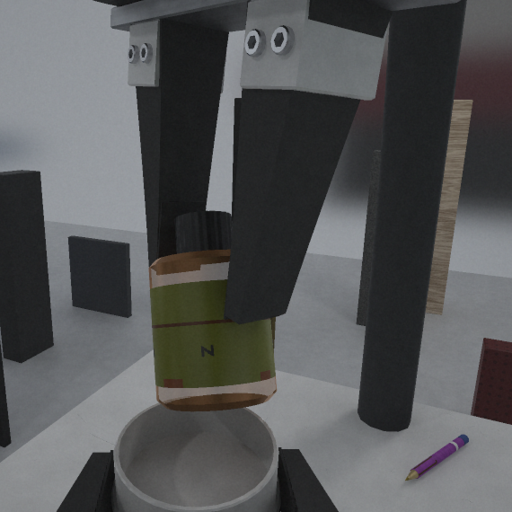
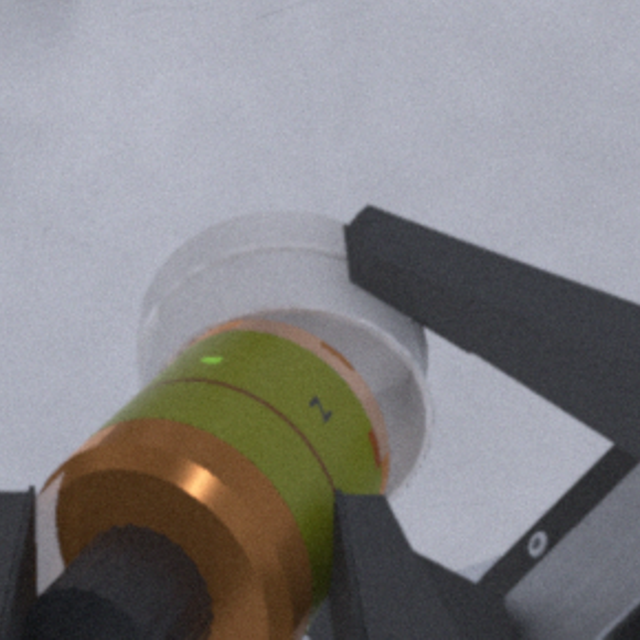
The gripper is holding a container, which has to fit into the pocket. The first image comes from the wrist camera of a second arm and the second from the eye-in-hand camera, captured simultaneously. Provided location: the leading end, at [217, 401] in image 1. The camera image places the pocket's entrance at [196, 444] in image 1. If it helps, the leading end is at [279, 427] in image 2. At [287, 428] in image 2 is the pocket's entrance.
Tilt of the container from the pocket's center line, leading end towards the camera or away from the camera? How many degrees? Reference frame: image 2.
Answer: away, 15 degrees

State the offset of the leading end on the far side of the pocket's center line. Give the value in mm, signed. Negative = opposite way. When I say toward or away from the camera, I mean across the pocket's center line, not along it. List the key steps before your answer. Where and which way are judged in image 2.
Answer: Image 2: leading end at [279, 427], pocket at [287, 428]
Image 1: leading end at [217, 401], pocket at [196, 444]
Let g be the gap along the axis, d the offset away from image 2's camera, and s the offset to the right in image 2
s ≈ -1.2 mm
In image 2 it looks -0.3 mm out along the axis: 0.66 g + 0.75 d = -0.3
In image 1 it looks 11.0 mm out along the axis: 0.76 g - 0.41 d - 0.5 s = 11.0
Solving: g = 9.1 mm, d = -8.4 mm
Answer: -8.4

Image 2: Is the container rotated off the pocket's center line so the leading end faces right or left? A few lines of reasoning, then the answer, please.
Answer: Leading end at [279, 427]
30 mm back along its center line: [186, 544]
If it were straight, that would be at [294, 605]
The difference has a component of 102.8 px left
At about 8.48 px/mm, that's 102.8 / 8.48 = 12.1 mm
Its rear end leans asin(12.1 / 30) = 24° that way, so its leading end points right
Answer: right
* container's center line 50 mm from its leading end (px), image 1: [203, 225]
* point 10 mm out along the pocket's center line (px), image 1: [196, 413]
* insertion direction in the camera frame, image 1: [-0.01, 0.94, 0.33]
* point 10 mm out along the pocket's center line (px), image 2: [292, 477]
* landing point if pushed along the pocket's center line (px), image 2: [276, 384]
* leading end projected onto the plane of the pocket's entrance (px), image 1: [216, 428]
